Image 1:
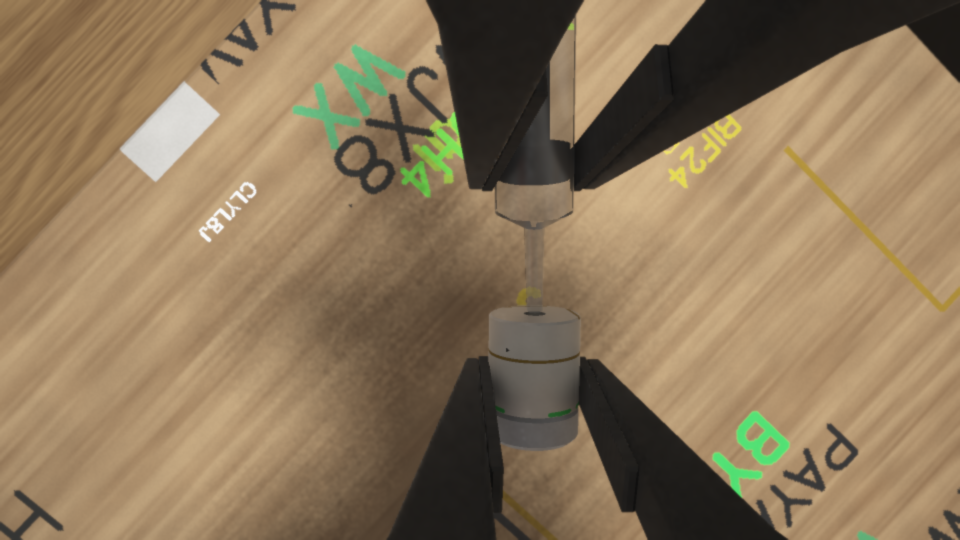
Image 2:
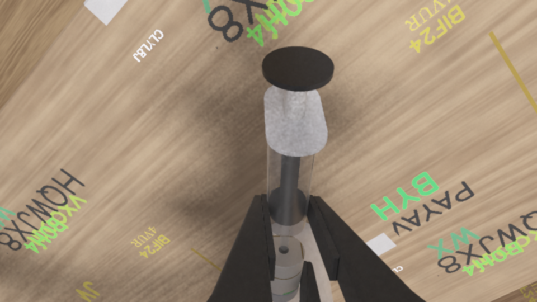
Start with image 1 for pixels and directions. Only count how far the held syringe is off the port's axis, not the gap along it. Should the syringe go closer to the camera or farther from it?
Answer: Closer
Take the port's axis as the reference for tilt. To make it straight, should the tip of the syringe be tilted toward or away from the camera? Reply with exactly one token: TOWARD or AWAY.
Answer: TOWARD
